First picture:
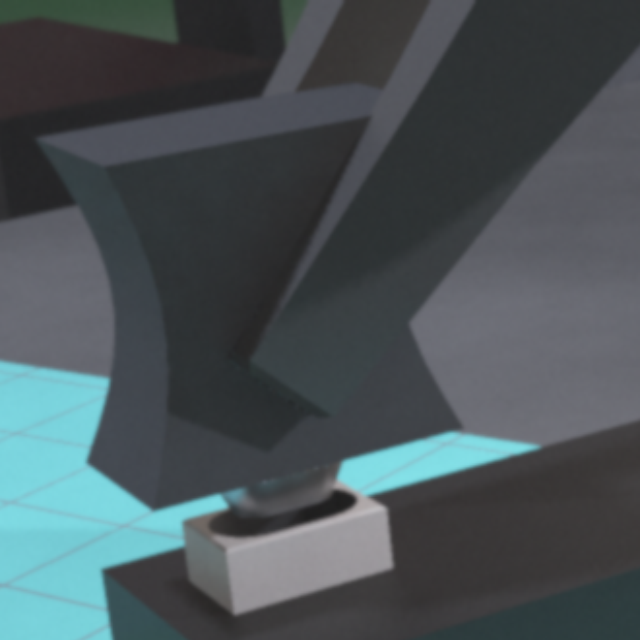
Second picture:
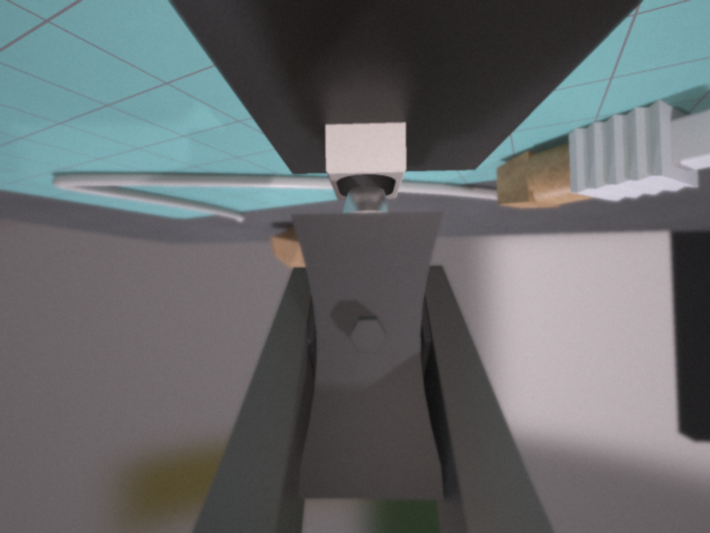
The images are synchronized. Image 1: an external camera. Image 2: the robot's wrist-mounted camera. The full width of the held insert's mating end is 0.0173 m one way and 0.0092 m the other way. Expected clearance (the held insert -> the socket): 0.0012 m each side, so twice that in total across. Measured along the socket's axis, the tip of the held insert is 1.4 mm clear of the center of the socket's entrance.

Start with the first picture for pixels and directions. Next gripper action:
It's lined up and straight, so push it straight in.

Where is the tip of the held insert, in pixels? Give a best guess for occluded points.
(282, 501)

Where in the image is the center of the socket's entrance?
(283, 512)

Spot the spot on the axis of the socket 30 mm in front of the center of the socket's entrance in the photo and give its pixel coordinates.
(255, 283)

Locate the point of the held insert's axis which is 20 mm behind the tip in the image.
(263, 350)

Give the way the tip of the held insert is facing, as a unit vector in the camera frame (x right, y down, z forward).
[0.08, 0.94, 0.34]

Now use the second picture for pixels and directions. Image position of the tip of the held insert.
(366, 194)

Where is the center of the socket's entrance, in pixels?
(366, 187)

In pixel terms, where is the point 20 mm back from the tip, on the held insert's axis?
(367, 292)

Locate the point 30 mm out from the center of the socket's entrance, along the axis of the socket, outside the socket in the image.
(368, 335)

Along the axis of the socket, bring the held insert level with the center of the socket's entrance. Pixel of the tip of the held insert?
(366, 187)

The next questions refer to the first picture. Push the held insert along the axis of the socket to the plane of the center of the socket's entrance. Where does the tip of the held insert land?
(283, 512)
